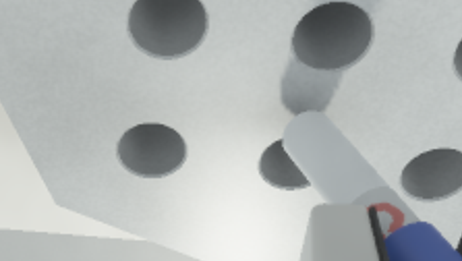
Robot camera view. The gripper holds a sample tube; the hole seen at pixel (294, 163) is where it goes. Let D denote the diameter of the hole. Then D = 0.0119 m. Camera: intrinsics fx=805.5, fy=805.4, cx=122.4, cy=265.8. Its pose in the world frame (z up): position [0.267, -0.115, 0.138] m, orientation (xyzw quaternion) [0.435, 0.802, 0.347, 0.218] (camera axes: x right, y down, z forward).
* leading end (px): (303, 130)
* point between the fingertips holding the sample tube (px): (410, 242)
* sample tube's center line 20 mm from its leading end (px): (367, 206)
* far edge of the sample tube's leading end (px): (305, 148)
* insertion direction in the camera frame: [0.05, -0.75, 0.66]
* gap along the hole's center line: 3.5 mm
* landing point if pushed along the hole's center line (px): (301, 117)
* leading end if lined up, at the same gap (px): (296, 176)
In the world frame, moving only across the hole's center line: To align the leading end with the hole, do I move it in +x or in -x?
+x
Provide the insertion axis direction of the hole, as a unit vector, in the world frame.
[0.00, 0.00, -1.00]
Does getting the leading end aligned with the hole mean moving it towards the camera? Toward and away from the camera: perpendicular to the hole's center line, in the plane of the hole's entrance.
no
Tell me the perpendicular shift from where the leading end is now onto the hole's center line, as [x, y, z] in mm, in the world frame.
[8.3, 5.6, 0.0]
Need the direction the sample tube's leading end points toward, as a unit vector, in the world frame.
[0.24, -0.28, -0.93]
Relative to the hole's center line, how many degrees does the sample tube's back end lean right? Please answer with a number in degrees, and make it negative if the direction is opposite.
21.4
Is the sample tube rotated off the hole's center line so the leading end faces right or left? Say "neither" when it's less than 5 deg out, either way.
left
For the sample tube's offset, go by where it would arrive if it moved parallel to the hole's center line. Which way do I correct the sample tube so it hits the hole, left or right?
left
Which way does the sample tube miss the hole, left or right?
right
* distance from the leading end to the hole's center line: 10.0 mm
